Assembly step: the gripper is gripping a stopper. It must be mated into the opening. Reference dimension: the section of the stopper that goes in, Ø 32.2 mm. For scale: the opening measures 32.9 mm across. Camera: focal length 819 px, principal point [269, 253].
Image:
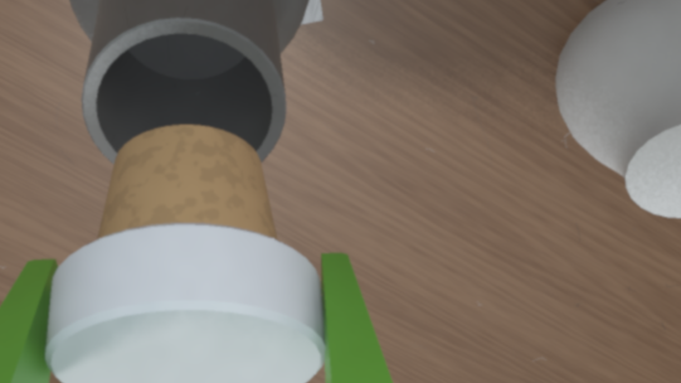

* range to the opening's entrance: 15.7 cm
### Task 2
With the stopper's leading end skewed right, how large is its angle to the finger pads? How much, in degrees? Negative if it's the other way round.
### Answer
-2
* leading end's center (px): [188, 171]
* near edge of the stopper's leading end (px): [190, 124]
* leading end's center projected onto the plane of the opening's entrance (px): [189, 141]
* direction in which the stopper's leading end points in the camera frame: [-0.05, -0.87, 0.49]
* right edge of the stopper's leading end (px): [261, 172]
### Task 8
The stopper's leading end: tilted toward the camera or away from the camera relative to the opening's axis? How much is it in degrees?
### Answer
toward, 16°
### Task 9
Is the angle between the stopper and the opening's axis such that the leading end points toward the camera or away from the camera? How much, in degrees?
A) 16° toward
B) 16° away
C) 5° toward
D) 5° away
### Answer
A
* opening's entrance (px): [185, 112]
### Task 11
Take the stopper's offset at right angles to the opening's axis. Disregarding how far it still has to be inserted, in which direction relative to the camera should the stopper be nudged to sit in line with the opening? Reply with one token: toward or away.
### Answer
toward
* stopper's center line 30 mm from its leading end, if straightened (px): [185, 288]
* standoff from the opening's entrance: 9.1 mm
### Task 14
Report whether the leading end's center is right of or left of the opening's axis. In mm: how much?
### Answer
right, 1.0 mm
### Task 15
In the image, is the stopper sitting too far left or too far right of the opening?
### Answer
Right
